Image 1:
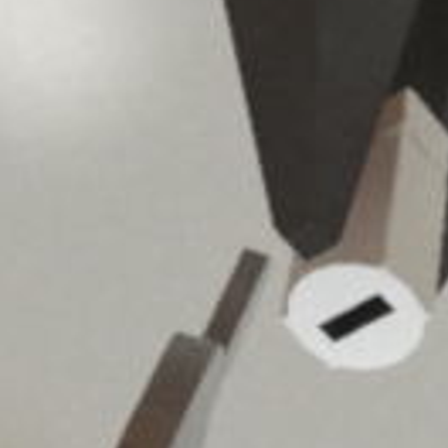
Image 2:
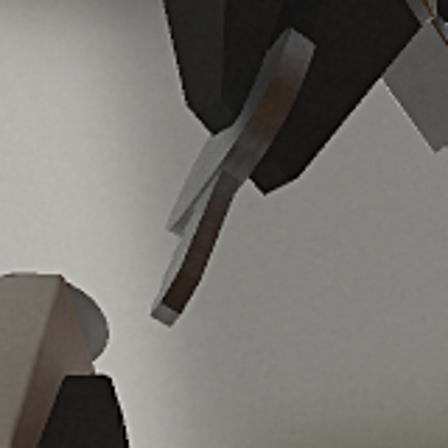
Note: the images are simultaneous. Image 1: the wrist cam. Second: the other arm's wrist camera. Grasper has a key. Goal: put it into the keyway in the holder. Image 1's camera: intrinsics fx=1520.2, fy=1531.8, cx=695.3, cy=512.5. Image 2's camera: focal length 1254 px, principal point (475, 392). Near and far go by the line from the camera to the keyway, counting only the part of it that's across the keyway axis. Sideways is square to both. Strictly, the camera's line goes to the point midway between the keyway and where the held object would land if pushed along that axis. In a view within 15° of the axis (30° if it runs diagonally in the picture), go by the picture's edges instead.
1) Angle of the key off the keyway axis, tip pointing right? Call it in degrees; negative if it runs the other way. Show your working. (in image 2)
Tip at (165, 315)
30 mm back along its center line: (230, 159)
If it were straight, that would be at (201, 148)
The difference has a component of 30.4 px right
At about 8.48 px/mm, that's 30.4 / 8.48 = 3.6 mm
Its back end leans asin(3.6 / 30) = 7° that way, so its tip points left
Final answer: -7
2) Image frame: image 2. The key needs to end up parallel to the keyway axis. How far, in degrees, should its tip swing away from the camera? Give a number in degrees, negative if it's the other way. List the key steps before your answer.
Tip at (165, 315)
30 mm back along its center line: (230, 159)
If it were straight, that would be at (201, 148)
The difference has a component of 1.5 px away from the camera
At about 6.7 px/mm, that's 1.5 / 6.7 = 0.2 mm
Its back end leans asin(0.2 / 30) = 0° that way
Final answer: 0
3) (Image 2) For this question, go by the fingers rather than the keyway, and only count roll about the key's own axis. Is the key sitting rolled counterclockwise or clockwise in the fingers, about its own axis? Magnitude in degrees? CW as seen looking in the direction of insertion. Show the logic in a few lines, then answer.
Across its tip, its midline runs from (154, 309) to (175, 321)
Square in the fingers, that would run from (157, 307) to (172, 323)
So it's rolled about 24° clockwise
Final answer: clockwise, 24°
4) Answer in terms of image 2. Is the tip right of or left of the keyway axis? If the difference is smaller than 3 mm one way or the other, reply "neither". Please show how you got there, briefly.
Tip at (165, 315), keyway at (39, 324)
Gap along the axis ≈ 3.0 mm
Pushed straight in, it lands at (160, 335)
Its miss has a component of 120.3 px right
Scale that way ≈ 10.23 px/mm
Offset = 120.3 / 10.23 = 11.8 mm
Final answer: right
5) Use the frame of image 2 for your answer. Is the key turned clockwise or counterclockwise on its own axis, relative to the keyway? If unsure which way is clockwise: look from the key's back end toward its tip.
counterclockwise
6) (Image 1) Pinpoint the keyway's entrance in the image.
(356, 317)
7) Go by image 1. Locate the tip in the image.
(257, 265)
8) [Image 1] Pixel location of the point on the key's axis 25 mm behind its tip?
(181, 432)
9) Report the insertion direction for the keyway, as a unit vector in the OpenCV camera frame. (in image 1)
[-0.05, -0.73, 0.68]
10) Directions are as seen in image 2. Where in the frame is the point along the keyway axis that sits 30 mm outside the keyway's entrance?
(94, 152)
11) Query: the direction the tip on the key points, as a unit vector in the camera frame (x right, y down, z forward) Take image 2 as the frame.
[-0.08, 0.68, -0.73]
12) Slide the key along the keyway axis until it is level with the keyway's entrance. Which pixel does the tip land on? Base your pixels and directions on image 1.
(262, 246)
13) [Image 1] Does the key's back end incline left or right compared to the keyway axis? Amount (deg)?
left, 7°
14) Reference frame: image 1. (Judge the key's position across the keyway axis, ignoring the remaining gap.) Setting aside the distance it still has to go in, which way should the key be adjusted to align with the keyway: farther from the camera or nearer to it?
Farther
